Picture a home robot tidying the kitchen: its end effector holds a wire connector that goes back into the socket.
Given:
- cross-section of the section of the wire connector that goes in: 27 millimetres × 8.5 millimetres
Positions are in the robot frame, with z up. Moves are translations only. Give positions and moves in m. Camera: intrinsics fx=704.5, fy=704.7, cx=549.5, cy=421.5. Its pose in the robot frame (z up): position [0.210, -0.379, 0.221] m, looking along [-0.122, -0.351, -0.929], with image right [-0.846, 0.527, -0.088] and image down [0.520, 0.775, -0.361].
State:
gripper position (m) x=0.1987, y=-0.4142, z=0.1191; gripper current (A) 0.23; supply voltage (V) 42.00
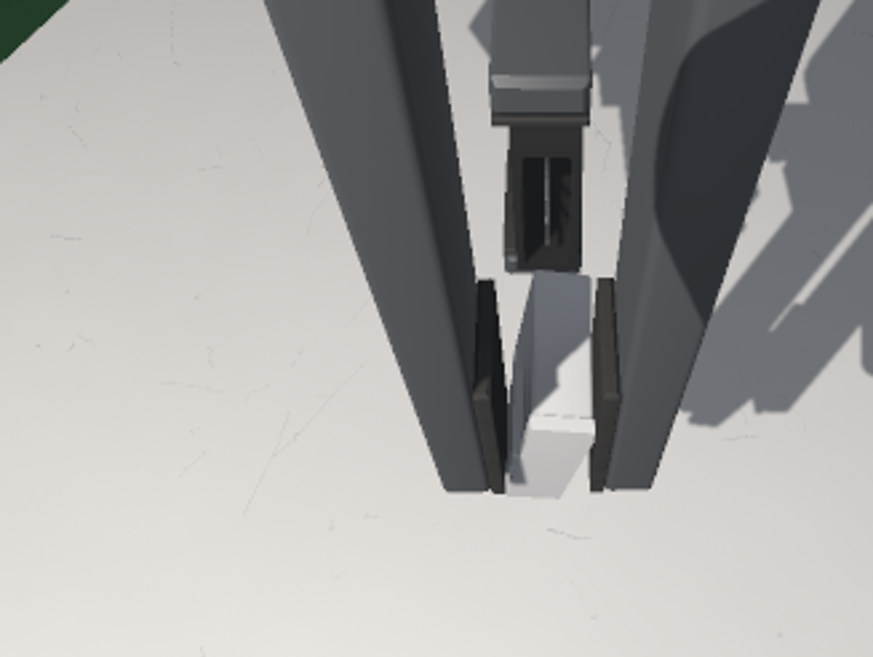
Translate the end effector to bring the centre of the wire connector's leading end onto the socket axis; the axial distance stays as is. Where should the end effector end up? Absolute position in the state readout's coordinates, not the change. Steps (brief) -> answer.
Now at x=0.1987, y=-0.4142, z=0.1191
Move by x=0.0010, y=0.0000, z=-0.0056
x: 0.1987 + 0.0010 = 0.1997
y: -0.4142 + 0.0000 = -0.4142
z: 0.1191 - 0.0056 = 0.1135
=> x=0.1997, y=-0.4142, z=0.1135
